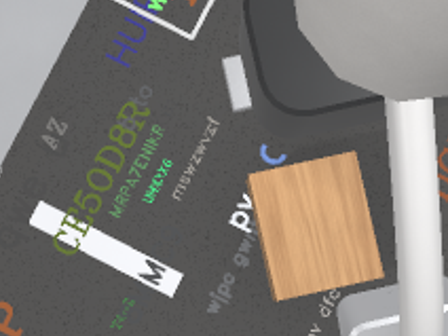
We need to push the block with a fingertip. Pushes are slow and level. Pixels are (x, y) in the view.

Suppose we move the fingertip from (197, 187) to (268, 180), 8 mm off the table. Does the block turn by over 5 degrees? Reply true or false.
true

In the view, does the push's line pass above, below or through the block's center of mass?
Above it

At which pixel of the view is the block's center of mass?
(313, 227)
